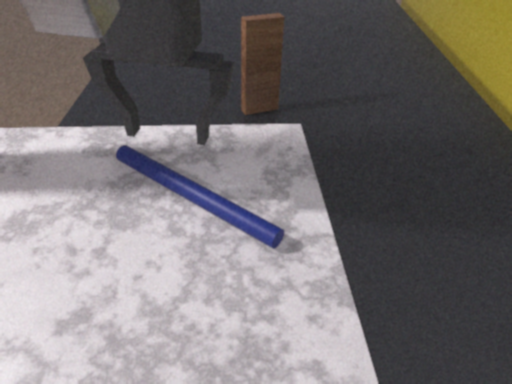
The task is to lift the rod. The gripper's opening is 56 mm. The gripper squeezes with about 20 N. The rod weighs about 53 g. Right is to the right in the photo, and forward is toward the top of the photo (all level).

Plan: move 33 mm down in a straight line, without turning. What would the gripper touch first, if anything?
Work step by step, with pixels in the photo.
Path of the gripper's tip: [168, 136] to [172, 166]
Height above the table: 73 mm to 40 mm
Nothing is in the way.
Answer: Nothing
